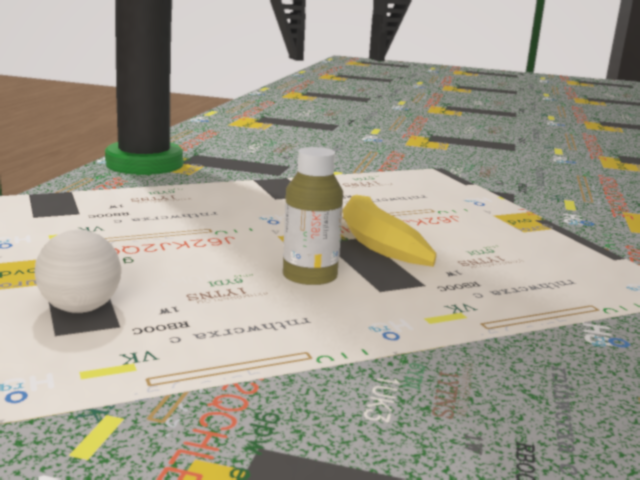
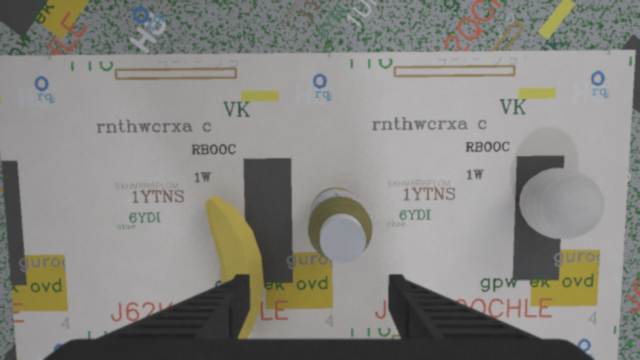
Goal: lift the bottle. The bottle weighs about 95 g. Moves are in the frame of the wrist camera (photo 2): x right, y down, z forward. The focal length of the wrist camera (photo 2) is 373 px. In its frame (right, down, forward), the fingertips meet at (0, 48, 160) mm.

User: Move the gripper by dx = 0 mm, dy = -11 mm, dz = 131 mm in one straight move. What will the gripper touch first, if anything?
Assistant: The bottle

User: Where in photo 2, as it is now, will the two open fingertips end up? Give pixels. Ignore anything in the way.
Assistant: (281, 227) and (357, 227)

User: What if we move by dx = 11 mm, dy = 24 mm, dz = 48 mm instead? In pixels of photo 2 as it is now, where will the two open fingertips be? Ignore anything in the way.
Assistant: (286, 308) and (392, 308)

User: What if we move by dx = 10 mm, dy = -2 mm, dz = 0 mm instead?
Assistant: (273, 288) and (410, 288)

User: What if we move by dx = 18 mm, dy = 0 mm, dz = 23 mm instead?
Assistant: (295, 277) and (415, 277)

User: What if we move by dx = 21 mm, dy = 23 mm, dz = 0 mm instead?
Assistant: (300, 346) and (437, 346)

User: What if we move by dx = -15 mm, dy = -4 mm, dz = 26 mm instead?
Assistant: (229, 268) and (347, 269)

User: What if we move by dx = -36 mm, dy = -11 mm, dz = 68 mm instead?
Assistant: (212, 241) and (309, 241)

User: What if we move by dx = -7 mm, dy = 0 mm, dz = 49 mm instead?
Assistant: (254, 265) and (359, 265)
